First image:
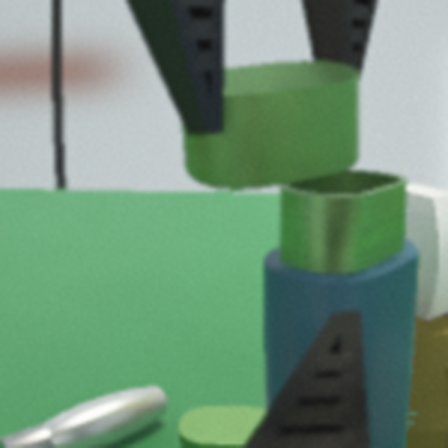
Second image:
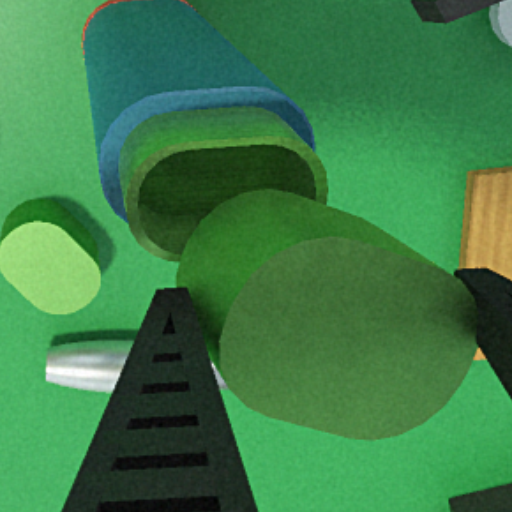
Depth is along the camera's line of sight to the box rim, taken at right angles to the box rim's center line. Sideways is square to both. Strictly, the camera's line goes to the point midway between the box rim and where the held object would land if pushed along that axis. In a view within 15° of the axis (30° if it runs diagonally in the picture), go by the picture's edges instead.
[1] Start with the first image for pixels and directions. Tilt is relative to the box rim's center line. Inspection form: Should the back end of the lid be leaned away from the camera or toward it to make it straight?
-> The back end should be leaned 10° away from the camera.
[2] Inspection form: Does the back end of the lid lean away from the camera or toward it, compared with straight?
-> The back end leans 10° toward the camera.
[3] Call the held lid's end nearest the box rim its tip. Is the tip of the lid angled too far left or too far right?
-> Too far right
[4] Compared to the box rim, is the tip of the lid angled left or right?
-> Right.
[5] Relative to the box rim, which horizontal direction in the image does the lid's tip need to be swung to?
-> Left
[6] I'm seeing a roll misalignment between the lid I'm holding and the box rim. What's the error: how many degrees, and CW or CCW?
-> 26° CW
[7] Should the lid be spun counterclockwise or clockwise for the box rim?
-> Counterclockwise
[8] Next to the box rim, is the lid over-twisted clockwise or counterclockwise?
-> clockwise
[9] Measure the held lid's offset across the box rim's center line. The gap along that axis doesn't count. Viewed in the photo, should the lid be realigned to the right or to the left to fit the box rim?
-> Right
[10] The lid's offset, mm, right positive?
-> -14.4 mm
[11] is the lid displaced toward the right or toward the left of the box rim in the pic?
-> toward the left
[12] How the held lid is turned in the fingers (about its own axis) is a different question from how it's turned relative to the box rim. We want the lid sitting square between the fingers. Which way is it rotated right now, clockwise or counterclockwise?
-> Right now it's rotated clockwise, by 26°.
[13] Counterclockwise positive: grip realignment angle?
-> +26°
